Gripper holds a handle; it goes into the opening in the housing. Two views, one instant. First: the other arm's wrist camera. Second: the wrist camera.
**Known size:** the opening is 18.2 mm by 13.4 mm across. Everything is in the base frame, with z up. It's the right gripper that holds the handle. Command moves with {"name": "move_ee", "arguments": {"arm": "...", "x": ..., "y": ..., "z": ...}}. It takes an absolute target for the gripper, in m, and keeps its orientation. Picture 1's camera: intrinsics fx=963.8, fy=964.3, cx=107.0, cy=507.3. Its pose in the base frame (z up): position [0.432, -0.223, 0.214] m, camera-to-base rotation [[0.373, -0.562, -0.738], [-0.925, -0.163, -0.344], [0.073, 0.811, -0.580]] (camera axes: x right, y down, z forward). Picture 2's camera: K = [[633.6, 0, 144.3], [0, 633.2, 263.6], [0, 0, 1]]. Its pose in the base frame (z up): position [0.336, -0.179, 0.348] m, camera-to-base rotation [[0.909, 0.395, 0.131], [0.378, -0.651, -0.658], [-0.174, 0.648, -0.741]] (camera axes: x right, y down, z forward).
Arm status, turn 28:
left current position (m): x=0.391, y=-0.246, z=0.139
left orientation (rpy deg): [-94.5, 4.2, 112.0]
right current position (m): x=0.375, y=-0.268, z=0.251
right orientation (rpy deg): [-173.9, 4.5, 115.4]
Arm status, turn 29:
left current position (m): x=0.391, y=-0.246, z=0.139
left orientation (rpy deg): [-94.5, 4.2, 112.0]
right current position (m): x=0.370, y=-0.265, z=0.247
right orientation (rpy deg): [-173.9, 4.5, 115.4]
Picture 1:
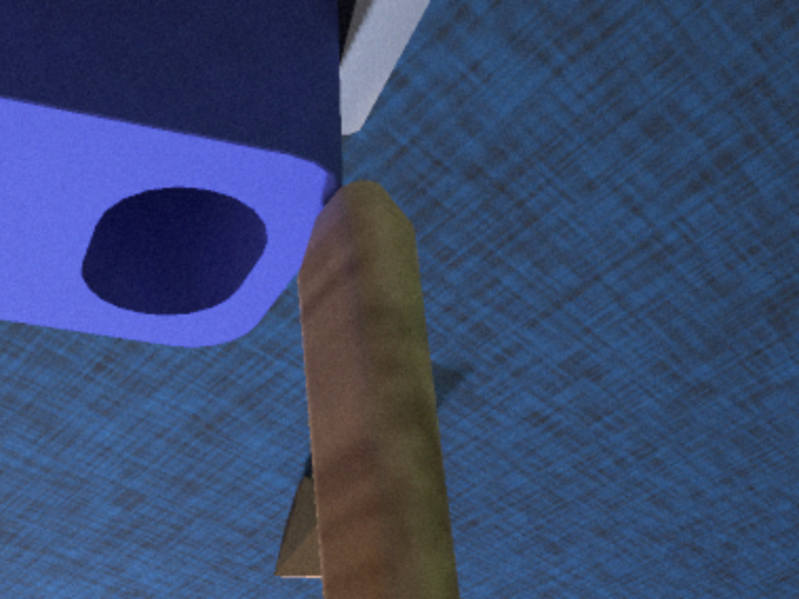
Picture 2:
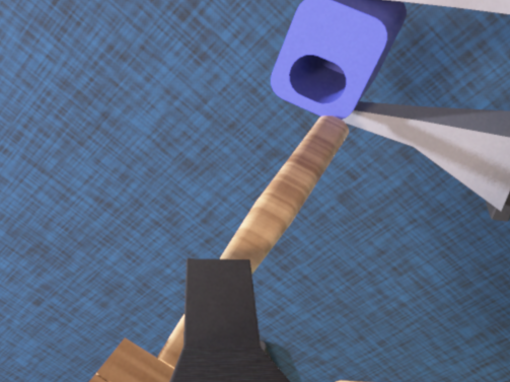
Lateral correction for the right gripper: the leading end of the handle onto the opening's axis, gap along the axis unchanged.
{"name": "move_ee", "arguments": {"arm": "right", "x": 0.358, "y": -0.257, "z": 0.243}}
